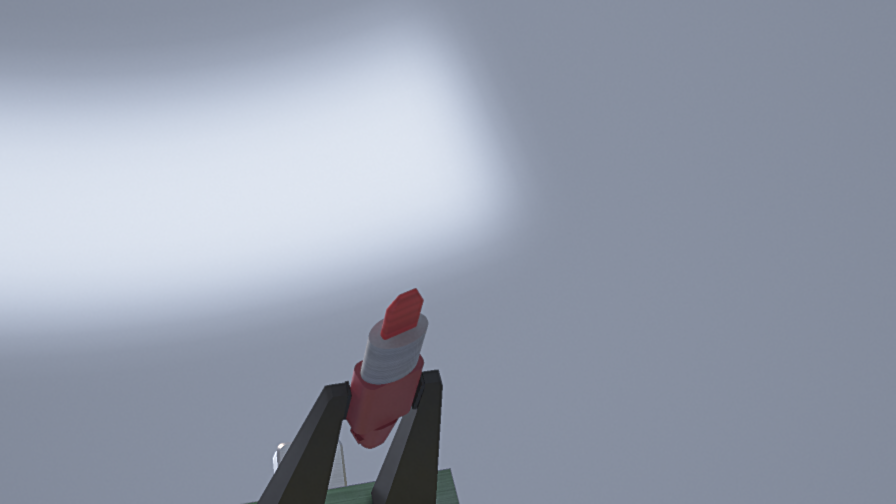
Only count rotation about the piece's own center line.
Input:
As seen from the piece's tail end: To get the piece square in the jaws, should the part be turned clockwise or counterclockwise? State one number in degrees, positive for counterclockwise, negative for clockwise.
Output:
18
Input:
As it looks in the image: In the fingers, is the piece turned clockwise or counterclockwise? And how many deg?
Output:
Counterclockwise, 18°
